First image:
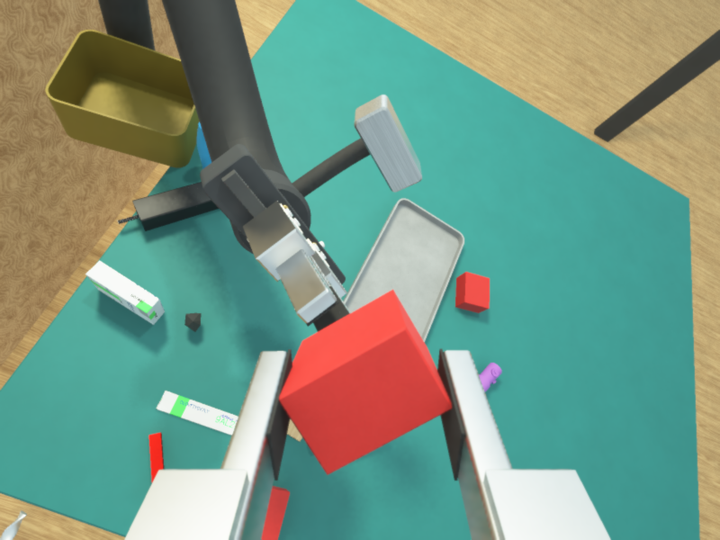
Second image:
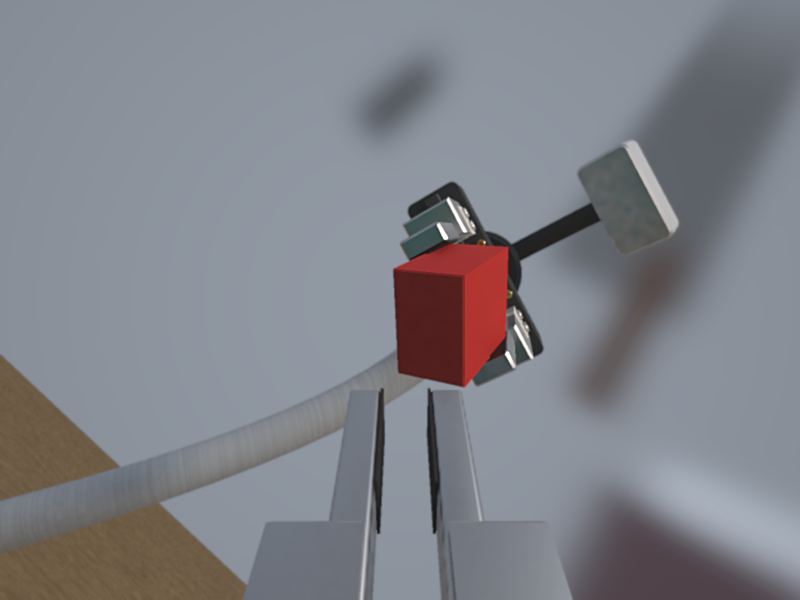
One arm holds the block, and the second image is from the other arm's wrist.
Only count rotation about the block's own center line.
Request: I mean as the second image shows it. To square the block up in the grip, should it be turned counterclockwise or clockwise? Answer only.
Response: Counterclockwise
